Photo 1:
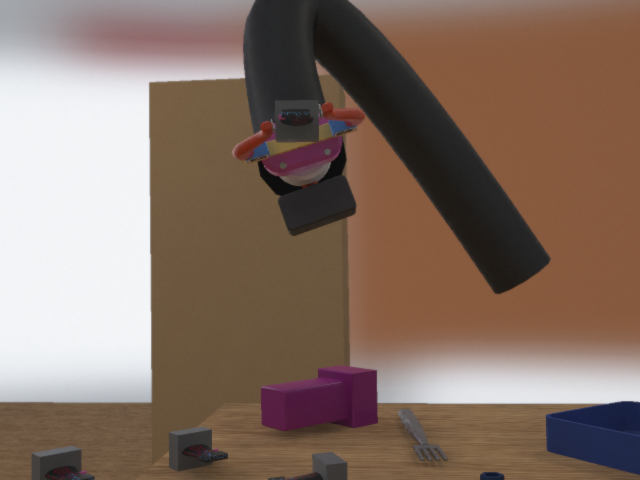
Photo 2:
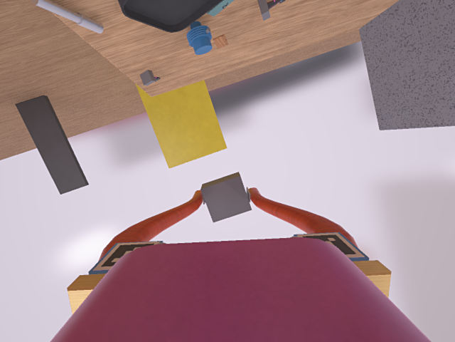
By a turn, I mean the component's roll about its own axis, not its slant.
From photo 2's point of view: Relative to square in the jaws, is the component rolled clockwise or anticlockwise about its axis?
Anticlockwise
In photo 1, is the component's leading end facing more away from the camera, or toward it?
Toward
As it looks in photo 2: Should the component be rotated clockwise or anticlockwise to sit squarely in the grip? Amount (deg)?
16 degrees clockwise
